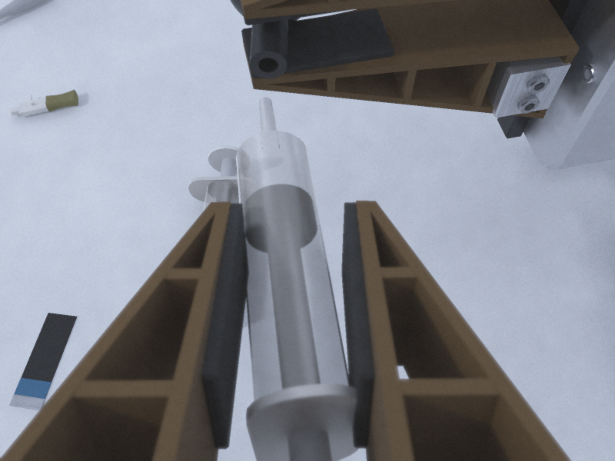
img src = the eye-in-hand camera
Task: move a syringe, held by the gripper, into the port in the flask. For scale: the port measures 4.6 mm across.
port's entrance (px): [268, 65]
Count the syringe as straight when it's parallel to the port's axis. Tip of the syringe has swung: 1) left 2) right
1
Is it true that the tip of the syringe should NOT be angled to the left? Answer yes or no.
yes
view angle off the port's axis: 44°
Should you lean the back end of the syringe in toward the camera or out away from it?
away
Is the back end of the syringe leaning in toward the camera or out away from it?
toward
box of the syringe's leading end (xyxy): [258, 97, 271, 107]
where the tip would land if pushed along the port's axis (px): [266, 69]
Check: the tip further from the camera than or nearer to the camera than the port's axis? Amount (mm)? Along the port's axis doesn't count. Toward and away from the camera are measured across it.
1.4 mm further
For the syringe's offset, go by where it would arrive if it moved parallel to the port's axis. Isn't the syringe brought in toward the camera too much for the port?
No
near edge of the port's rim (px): [268, 57]
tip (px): [265, 102]
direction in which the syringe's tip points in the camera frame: [-0.13, -0.78, 0.61]
